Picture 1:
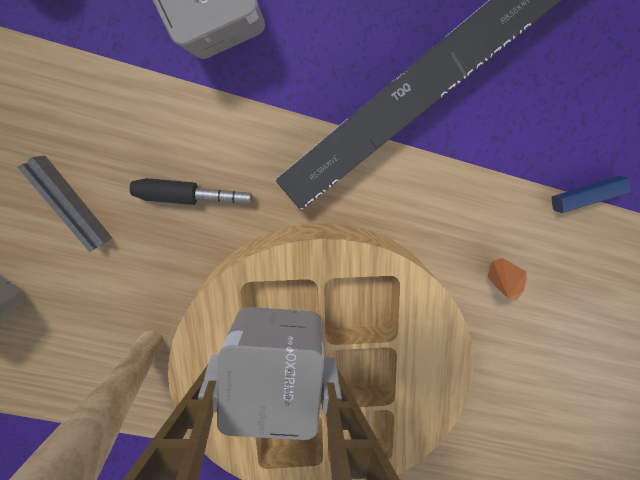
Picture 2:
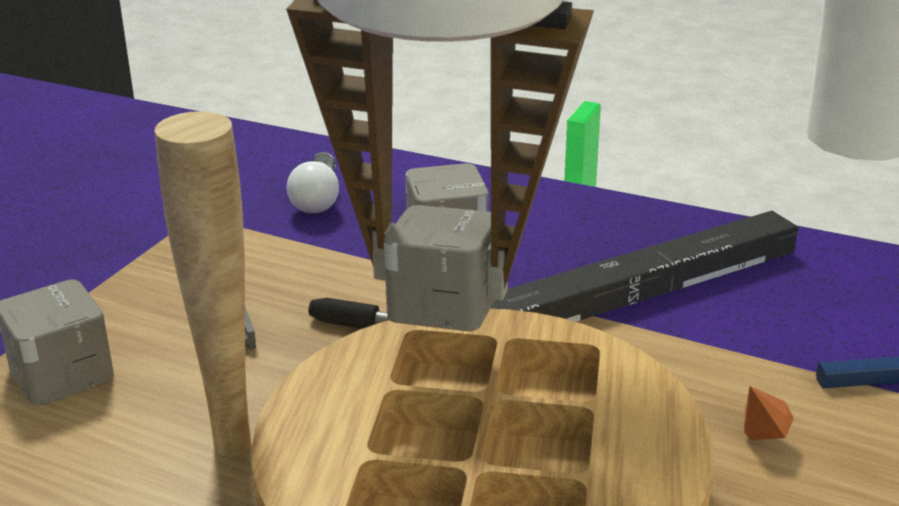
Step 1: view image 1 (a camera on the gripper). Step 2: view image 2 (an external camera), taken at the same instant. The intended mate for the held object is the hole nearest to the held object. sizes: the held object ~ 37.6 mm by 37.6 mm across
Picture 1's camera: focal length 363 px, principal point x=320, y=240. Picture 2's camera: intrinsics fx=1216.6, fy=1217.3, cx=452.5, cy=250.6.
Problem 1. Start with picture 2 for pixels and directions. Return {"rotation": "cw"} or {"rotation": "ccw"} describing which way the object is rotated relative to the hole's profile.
{"rotation": "cw"}
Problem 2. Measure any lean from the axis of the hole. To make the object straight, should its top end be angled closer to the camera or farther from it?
It should be angled closer to the camera.
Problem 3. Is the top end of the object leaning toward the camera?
No
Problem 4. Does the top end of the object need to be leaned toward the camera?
Yes
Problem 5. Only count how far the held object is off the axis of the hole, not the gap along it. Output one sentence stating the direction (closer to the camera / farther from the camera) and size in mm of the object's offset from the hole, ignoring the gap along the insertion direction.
The object is 0.9 mm closer to the camera.
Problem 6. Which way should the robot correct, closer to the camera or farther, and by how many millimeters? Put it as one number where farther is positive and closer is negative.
+0.9 mm
